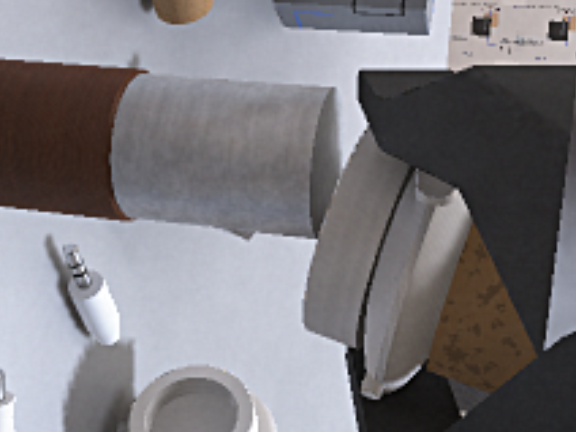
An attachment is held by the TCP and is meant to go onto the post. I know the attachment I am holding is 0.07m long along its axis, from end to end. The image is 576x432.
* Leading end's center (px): [344, 225]
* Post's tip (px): [328, 164]
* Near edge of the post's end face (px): [311, 160]
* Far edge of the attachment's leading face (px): [362, 224]
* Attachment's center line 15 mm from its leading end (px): [441, 258]
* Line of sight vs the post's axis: 78.1°
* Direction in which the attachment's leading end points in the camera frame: [-0.91, -0.32, 0.26]
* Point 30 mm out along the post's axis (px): [533, 183]
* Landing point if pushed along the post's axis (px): [319, 222]
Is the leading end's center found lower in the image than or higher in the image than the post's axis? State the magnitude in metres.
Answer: 0.0088 m lower
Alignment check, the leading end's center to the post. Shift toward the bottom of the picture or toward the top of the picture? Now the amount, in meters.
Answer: 0.0088 m up
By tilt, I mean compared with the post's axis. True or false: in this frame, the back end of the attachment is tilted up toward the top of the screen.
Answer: False
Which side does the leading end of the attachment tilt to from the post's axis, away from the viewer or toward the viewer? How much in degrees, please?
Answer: 0.2° toward
